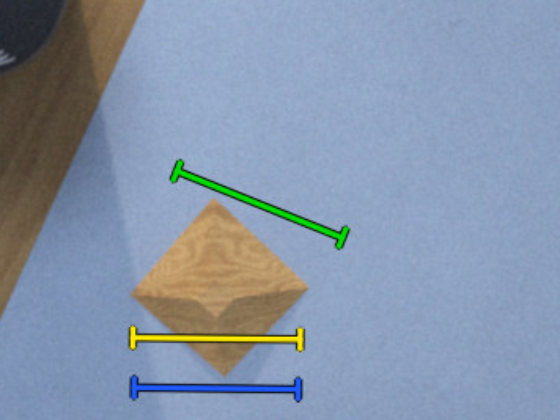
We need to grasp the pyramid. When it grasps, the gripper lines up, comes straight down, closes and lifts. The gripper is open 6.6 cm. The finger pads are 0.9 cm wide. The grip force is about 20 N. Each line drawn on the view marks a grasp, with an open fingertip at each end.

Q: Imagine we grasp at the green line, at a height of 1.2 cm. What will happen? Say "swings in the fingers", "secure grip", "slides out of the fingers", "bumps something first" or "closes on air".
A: closes on air
